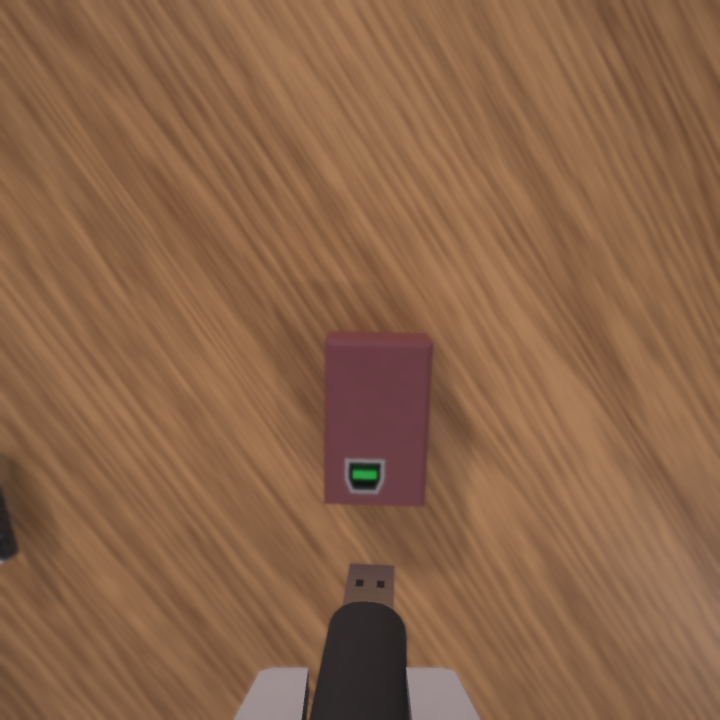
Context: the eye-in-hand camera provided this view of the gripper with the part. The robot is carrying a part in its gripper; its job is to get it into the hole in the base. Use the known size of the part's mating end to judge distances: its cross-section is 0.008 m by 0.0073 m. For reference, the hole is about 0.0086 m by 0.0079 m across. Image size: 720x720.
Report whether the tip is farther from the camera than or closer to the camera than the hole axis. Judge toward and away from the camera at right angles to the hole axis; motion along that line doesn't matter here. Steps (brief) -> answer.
Tip at [372, 581], hole at [364, 476]
Gap along the axis ≈ 44.7 mm
Pushed straight in, it lands at [371, 473]
Its miss has a component of 3.4 px closer to the camera
Scale that way ≈ 3.44 px/mm
Offset = 3.4 / 3.44 = 1.0 mm
Answer: closer
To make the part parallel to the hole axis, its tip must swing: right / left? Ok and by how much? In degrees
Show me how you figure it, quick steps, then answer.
Tip at [372, 581]
20 mm back along its center line: [363, 672]
If it were straight, that would be at [372, 676]
The difference has a component of 9.4 px left
At about 7.21 px/mm, that's 9.4 / 7.21 = 1.3 mm
Its back end leans asin(1.3 / 20) = 4° that way, so its tip points right
Answer: left, 4°
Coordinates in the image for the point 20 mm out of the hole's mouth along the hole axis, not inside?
[363, 514]
